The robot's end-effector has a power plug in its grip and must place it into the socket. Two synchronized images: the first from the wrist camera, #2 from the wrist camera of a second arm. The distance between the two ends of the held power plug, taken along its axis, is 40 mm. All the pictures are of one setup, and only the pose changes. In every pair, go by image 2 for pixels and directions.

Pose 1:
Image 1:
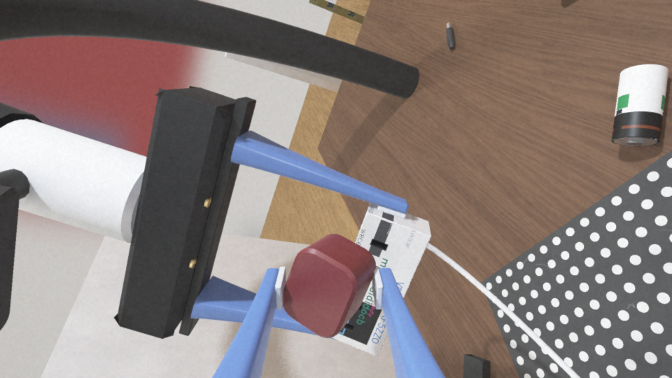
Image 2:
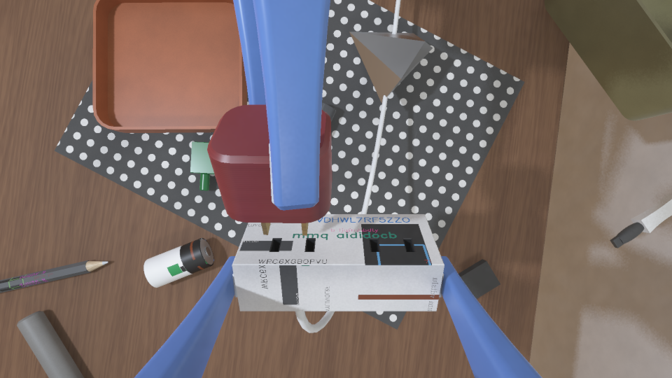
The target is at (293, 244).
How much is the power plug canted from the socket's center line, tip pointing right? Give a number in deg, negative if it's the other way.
3
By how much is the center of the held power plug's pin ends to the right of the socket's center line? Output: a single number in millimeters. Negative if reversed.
-1.8
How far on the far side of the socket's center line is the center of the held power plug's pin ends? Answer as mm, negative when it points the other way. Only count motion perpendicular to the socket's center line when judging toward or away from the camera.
-8.0

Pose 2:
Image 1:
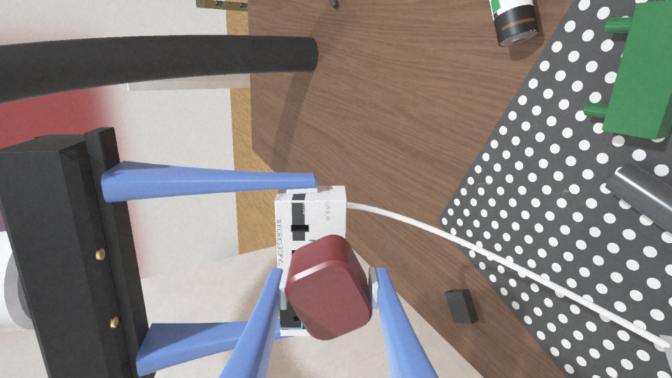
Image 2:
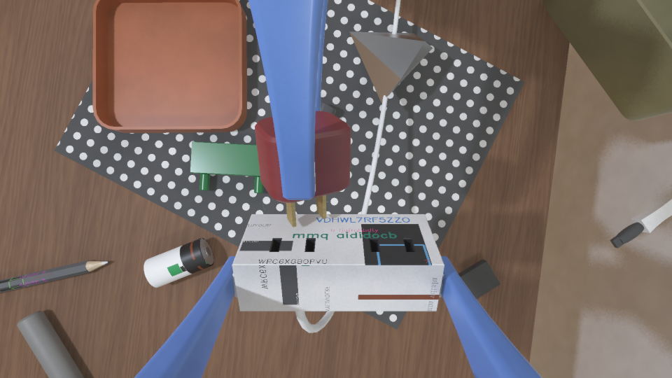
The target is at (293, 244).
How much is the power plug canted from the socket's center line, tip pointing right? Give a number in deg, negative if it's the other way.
0
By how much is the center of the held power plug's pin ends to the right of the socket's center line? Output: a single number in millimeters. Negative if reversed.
5.8
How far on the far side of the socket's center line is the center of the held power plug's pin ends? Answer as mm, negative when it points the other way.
12.8
